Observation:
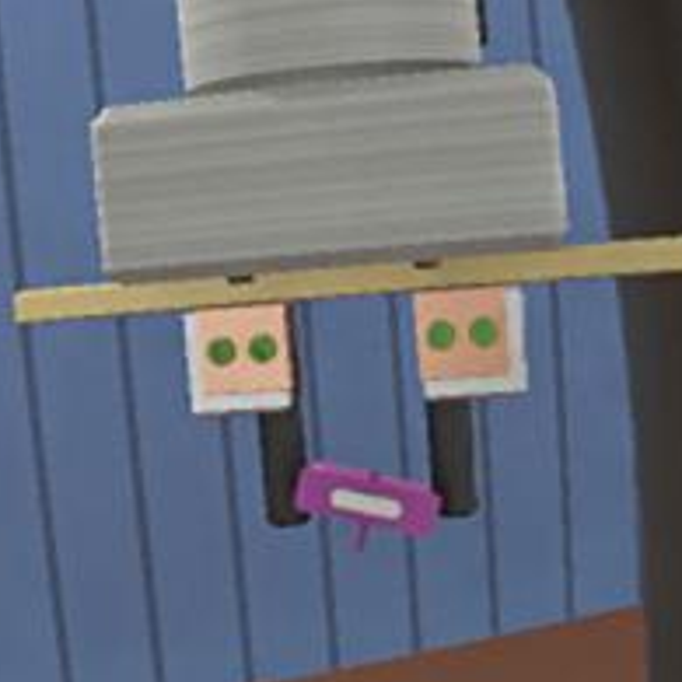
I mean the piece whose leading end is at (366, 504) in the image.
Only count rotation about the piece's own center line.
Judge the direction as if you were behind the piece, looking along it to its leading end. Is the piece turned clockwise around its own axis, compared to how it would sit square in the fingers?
No
